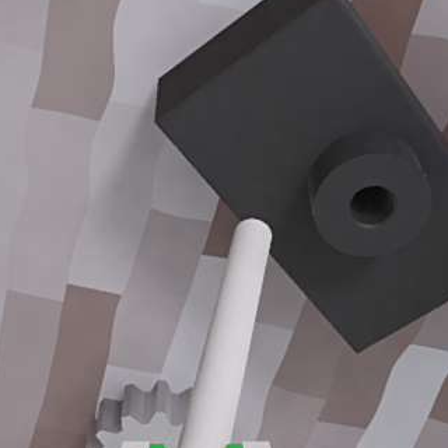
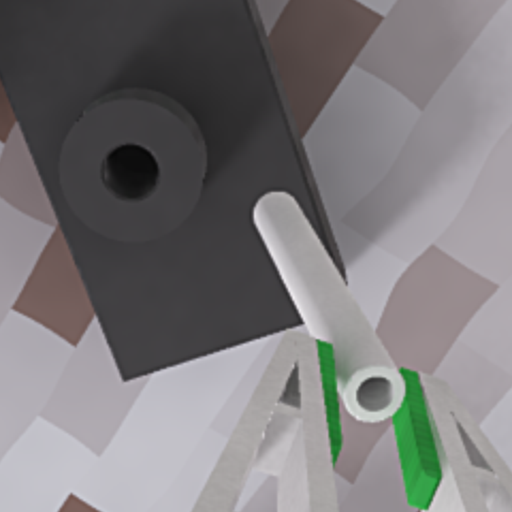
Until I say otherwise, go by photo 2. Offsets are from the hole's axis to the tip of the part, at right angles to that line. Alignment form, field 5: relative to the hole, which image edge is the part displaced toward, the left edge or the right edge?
Right edge
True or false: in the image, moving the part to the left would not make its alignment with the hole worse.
True
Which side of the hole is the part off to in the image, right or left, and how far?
Right, 23.3 mm
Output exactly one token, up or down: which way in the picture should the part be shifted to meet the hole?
up
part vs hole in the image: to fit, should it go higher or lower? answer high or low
high
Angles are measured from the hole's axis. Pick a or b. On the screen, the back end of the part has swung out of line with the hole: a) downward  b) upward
a
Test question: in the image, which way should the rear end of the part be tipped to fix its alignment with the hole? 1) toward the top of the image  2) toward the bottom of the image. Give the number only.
1
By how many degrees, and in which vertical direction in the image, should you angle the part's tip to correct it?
3° down
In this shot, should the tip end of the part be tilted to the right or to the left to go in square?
It should be tilted to the right.
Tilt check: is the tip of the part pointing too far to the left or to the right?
left
